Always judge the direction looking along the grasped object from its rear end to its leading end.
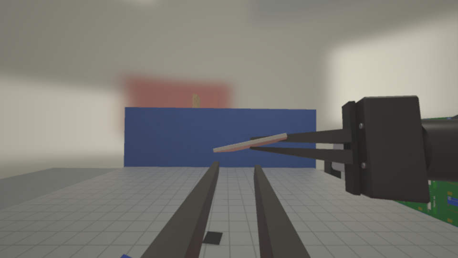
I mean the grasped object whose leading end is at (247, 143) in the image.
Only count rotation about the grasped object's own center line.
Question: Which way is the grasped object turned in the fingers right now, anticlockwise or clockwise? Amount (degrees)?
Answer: 13° clockwise
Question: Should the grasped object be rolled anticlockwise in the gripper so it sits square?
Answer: yes
